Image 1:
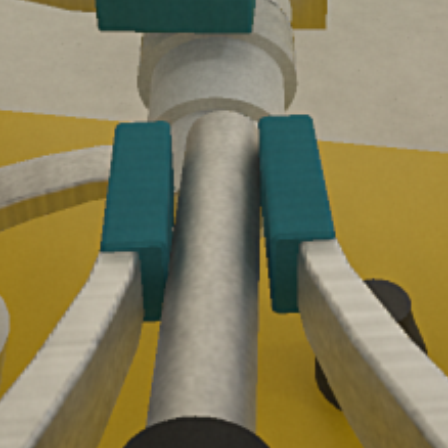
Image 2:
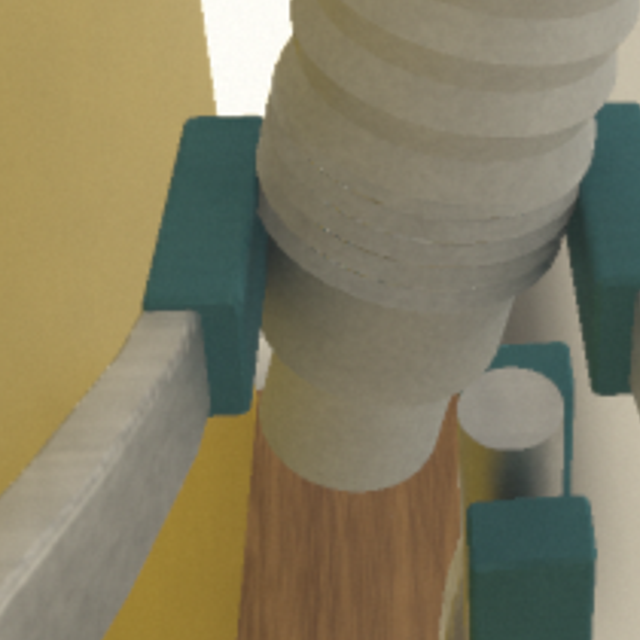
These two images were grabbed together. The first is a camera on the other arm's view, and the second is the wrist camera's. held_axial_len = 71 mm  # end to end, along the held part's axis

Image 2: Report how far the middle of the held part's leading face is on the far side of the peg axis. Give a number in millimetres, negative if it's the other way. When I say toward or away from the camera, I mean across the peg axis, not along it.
-1.8
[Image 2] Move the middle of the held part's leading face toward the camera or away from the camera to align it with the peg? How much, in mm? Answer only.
away, 1.8 mm
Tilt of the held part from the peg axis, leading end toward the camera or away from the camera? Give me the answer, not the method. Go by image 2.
away
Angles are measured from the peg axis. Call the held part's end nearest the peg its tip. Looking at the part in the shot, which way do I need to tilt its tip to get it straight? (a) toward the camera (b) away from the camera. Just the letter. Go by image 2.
a
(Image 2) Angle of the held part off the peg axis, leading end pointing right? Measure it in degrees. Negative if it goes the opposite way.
-14
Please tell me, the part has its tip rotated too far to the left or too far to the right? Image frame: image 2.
Too far to the left.
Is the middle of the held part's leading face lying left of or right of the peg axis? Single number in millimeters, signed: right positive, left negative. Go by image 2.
-16.1
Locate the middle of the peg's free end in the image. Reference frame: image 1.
(224, 142)
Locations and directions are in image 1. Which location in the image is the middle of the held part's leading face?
(214, 220)
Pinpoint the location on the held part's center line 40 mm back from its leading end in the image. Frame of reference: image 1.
(218, 42)
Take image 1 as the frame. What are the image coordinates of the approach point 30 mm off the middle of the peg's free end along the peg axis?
(232, 41)
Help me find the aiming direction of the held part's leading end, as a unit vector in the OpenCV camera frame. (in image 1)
[0.04, 0.65, -0.76]
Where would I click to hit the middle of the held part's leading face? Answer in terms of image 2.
(349, 417)
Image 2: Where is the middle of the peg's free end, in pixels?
(510, 407)
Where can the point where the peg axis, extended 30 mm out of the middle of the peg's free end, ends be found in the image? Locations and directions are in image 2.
(508, 173)
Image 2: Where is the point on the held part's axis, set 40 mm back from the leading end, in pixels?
(437, 98)
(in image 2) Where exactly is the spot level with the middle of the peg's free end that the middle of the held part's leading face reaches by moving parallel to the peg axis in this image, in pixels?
(350, 433)
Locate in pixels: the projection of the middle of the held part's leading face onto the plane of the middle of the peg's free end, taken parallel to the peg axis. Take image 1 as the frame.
(213, 230)
